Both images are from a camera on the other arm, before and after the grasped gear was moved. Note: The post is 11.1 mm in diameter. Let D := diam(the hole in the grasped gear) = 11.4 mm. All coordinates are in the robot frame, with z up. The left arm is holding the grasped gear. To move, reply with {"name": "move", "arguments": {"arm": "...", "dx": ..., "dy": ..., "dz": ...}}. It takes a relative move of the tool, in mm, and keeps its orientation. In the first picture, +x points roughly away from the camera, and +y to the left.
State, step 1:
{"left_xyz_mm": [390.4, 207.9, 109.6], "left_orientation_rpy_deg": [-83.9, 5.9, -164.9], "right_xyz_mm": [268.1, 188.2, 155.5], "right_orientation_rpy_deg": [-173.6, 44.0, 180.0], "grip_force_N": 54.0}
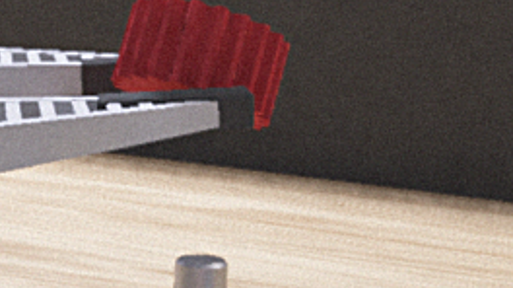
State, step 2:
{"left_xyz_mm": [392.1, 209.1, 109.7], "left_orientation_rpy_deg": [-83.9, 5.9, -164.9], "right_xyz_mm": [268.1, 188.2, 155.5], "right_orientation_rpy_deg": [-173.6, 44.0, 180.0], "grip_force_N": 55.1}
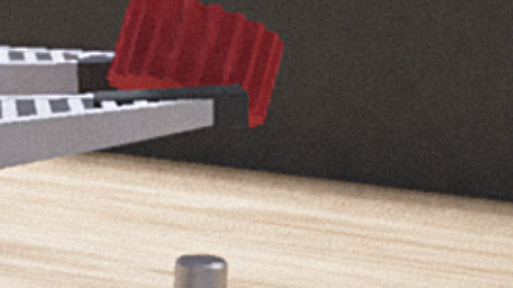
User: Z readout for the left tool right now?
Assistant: 109.7 mm
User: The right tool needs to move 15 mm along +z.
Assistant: {"name": "move", "arguments": {"arm": "right", "dx": 0.0, "dy": 0.0, "dz": 15.0}}
